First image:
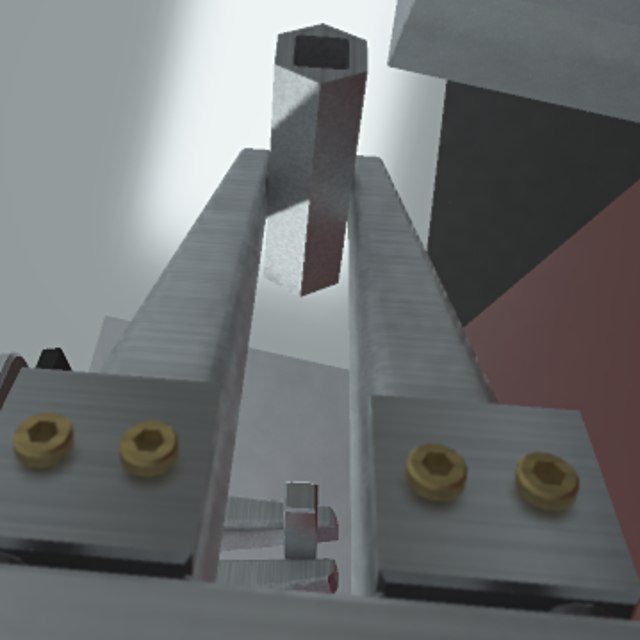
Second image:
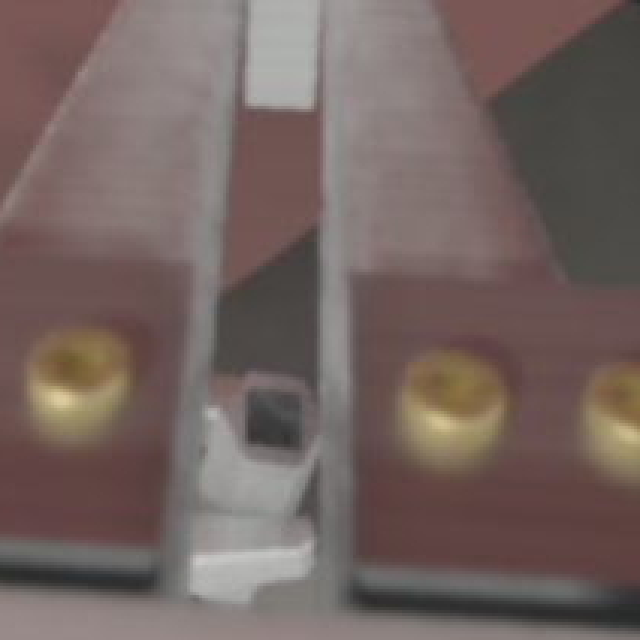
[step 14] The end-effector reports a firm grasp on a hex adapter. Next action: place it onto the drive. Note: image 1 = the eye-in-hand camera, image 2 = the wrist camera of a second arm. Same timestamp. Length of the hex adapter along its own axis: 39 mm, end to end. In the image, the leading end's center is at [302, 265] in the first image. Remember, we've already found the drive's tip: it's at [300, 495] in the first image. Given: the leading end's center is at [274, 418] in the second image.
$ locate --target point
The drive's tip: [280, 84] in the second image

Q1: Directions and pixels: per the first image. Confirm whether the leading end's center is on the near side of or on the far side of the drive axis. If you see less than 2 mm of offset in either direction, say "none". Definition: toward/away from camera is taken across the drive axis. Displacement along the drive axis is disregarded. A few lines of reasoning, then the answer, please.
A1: The first image: leading end at [302, 265], drive at [300, 495]
The second image: leading end at [274, 418], drive at [280, 84]
Let g be the gap along the axis, d the offset away from the first image's camera, and s the offset to the right in the first image
s ≈ 0.5 mm
In the first image it looks 32.4 mm out along the axis: 0.56 g + 0.83 d = 32.4
In the second image it looks 1.3 mm across the axis (right is positive): 1.0 d + 0.05 s = 1.3
Solving: g = 56.0 mm, d = 1.3 mm
So: none
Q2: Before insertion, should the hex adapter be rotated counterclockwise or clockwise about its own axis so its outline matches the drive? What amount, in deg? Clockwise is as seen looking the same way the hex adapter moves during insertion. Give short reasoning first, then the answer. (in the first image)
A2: Across its leading end, its midline runs from [265, 262] to [338, 268]
Matched to the drive, that would run from [265, 262] to [338, 268]
So it's rolled about 0°
So: 0°
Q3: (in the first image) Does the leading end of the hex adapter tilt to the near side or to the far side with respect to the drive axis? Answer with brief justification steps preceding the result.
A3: If it were straight, the hex adapter would be seen about 49° from end-on
It's seen about 41° from end-on
Its rear end leans 49 - 41 = 8° to the near side, so its leading end points to the far side
So: Far side
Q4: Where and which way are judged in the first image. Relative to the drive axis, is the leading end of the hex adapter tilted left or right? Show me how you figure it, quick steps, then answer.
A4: Leading end at [302, 265]
30 mm back along its center line: [316, 112]
If it were straight, that would be at [301, 94]
The difference has a component of 14.8 px right
At about 7.64 px/mm, that's 14.8 / 7.64 = 1.9 mm
Its rear end leans asin(1.9 / 30) = 4° that way, so its leading end points left
So: Left
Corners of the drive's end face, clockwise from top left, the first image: [287, 482], [315, 483], [314, 509], [285, 507]
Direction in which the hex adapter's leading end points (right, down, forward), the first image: [-0.04, 0.75, 0.66]
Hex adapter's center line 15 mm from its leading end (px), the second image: [254, 476]
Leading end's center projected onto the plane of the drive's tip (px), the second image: [294, 82]
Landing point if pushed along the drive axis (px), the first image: [303, 489]
